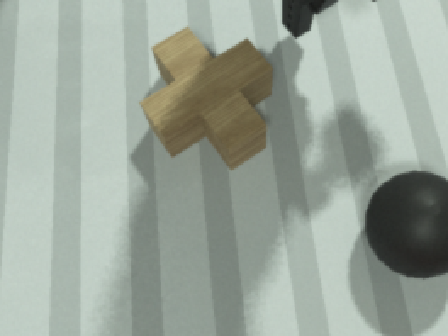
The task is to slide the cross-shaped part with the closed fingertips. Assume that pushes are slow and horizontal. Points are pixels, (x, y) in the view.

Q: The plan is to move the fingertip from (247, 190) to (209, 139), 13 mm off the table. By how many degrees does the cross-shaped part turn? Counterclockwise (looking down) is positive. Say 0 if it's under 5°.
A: -9
